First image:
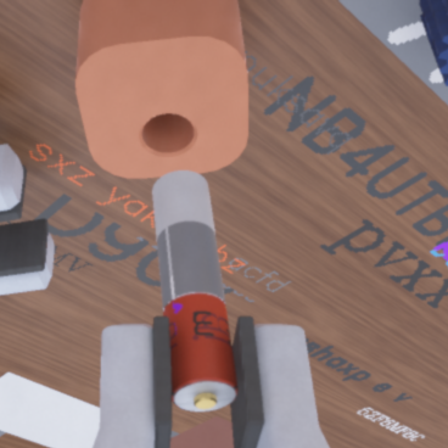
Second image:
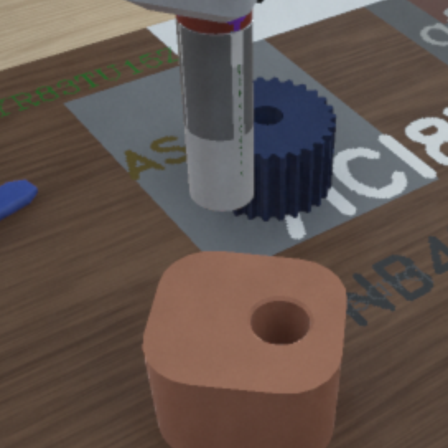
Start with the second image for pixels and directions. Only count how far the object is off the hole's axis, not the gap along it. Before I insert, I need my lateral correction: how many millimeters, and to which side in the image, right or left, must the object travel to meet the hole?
10 mm, right
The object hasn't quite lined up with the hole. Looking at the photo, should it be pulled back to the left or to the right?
It should be pulled back to the right.
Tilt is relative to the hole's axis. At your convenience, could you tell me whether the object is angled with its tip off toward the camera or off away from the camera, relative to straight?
Toward
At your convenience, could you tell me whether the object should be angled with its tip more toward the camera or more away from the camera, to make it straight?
Away
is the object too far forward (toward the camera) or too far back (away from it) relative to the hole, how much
too far back, 4 mm
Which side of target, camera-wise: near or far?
Far.
